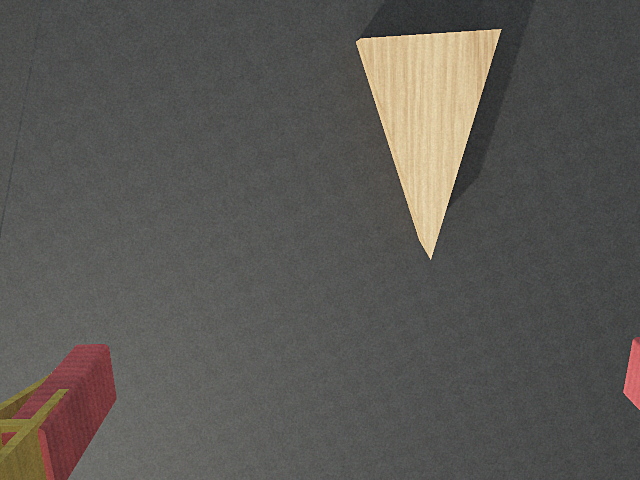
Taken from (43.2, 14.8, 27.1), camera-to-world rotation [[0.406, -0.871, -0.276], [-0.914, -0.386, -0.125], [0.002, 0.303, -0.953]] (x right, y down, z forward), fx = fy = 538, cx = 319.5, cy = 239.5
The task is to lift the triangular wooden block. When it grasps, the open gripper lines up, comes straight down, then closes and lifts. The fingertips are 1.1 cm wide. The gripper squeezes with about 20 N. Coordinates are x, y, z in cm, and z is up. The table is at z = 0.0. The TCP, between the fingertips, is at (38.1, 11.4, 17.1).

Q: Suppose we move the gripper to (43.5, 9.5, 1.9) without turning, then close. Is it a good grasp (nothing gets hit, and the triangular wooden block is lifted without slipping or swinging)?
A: Yes.

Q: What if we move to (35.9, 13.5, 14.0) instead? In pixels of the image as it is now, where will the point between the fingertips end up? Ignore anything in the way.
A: (254, 344)

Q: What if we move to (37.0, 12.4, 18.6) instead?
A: (305, 438)

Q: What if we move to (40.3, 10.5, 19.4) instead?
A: (491, 356)

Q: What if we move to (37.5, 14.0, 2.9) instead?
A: (284, 194)

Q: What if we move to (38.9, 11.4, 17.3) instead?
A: (388, 344)

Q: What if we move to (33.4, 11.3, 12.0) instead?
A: (296, 402)

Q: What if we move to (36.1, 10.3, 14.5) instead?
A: (366, 392)
